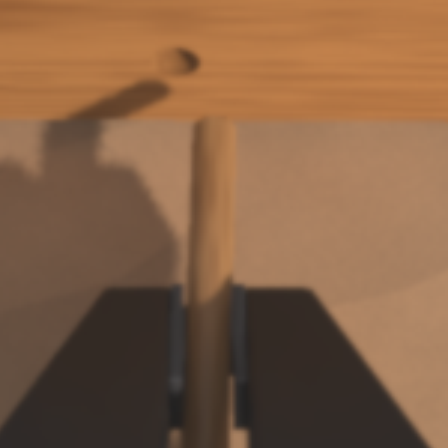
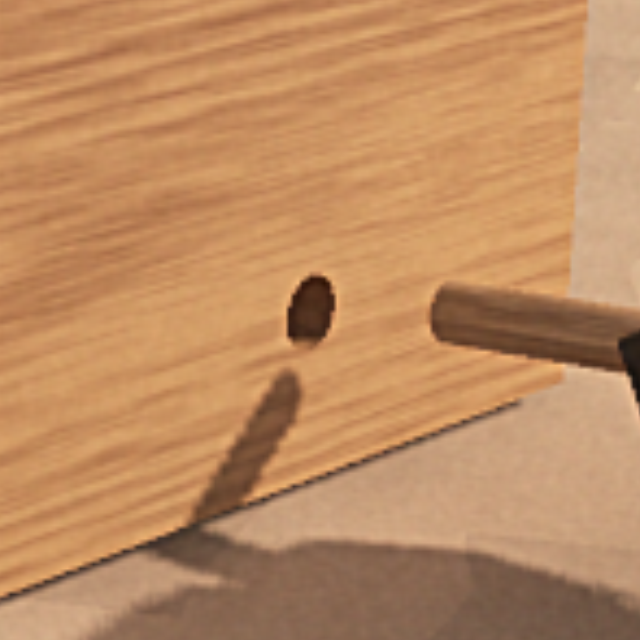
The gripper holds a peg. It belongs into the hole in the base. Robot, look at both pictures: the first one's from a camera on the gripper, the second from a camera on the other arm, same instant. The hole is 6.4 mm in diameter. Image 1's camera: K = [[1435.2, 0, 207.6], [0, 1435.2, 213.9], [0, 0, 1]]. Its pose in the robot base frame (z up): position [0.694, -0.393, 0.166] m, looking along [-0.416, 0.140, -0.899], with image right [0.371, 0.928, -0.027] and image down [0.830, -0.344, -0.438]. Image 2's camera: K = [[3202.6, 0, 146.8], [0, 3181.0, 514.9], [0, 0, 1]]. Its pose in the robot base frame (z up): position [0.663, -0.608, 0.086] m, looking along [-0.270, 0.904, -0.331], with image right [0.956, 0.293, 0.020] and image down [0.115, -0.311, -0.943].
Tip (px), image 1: [214, 126]
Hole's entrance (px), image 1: [174, 61]
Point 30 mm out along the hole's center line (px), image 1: [166, 288]
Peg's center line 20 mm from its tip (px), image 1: [210, 277]
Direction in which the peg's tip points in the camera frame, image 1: [0.03, -0.87, 0.49]
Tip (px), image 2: [446, 311]
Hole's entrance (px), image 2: [310, 312]
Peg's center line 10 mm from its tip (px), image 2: [551, 328]
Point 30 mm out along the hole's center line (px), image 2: [630, 388]
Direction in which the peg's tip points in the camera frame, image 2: [-0.76, -0.17, 0.62]
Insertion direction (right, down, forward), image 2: [-0.77, -0.23, 0.60]
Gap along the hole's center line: 9.6 mm
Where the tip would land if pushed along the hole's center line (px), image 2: [349, 289]
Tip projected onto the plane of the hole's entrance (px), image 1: [215, 57]
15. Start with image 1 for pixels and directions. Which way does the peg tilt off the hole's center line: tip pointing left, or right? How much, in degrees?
0.3° right
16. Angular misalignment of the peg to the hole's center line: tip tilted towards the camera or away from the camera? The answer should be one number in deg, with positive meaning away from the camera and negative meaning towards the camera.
3.3
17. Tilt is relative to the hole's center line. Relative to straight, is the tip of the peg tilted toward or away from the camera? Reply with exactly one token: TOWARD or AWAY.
AWAY
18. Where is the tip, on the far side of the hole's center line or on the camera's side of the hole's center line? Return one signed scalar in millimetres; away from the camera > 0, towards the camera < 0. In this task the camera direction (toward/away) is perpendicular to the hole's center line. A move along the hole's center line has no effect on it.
-1.3
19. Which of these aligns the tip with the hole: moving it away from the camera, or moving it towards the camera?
Away
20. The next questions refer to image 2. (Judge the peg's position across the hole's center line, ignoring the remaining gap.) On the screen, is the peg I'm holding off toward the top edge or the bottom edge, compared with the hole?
top
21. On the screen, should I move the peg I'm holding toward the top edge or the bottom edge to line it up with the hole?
bottom
